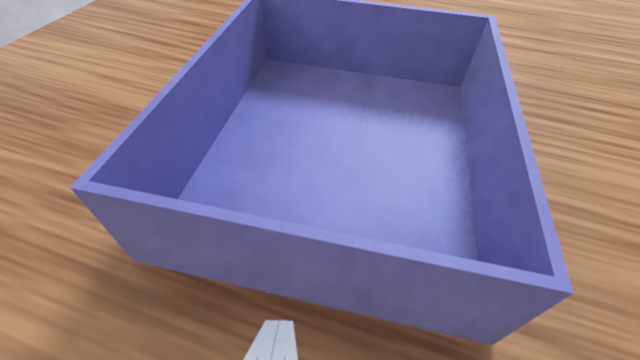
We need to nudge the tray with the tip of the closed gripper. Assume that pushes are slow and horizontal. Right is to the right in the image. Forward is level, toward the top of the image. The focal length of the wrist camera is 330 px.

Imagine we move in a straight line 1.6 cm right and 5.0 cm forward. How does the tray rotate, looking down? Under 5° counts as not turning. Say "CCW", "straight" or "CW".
straight

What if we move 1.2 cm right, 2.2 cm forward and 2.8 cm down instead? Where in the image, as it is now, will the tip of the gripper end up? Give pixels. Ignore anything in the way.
(316, 292)

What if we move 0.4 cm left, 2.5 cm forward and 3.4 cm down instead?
(280, 291)
